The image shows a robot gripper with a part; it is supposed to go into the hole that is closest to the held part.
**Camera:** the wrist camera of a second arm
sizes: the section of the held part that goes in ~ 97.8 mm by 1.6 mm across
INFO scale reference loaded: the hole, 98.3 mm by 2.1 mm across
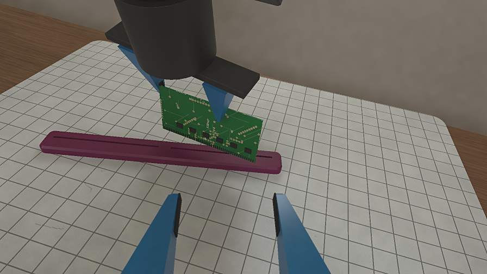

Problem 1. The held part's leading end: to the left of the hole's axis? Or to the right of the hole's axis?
left

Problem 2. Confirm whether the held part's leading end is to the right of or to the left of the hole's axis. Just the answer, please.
left

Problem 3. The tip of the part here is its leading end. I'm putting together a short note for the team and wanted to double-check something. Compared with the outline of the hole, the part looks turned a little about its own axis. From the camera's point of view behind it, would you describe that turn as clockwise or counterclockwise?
Clockwise

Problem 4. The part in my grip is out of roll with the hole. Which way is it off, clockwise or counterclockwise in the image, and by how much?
Clockwise, by 21.4°.

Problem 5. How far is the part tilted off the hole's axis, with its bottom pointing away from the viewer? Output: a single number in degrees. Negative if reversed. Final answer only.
0.0

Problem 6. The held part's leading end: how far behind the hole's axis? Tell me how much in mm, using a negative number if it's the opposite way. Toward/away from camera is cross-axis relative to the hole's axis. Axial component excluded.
1

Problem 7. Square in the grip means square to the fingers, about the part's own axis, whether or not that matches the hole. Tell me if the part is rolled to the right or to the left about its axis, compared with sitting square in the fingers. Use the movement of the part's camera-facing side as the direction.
right
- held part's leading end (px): (207, 144)
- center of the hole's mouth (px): (221, 152)
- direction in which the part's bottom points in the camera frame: [-0.10, 0.75, 0.65]
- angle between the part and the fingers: 15.6°
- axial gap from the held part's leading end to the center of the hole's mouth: 8 mm
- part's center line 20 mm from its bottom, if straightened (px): (207, 128)
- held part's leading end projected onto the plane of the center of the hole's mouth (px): (207, 151)
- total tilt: 0.0°
